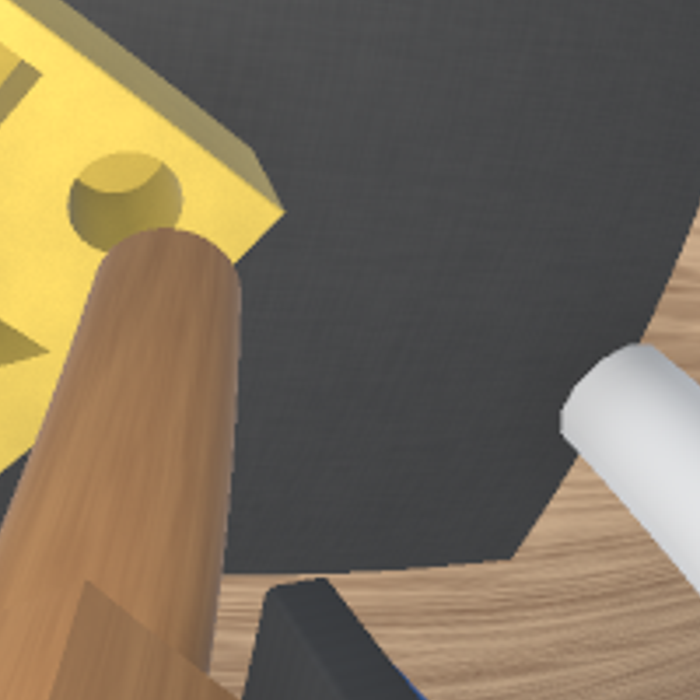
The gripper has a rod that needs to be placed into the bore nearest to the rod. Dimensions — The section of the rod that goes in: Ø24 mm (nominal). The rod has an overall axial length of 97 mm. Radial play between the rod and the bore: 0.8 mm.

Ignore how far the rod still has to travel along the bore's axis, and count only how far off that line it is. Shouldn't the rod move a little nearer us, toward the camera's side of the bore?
No
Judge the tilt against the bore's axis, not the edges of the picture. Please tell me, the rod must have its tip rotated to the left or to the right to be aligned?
To the left.
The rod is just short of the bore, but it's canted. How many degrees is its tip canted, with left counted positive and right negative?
-11°
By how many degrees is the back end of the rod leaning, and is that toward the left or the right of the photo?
11°, toward the left.
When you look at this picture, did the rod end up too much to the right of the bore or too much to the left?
right
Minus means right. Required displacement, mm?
4.6 mm
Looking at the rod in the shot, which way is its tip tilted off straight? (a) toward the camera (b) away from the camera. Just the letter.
b
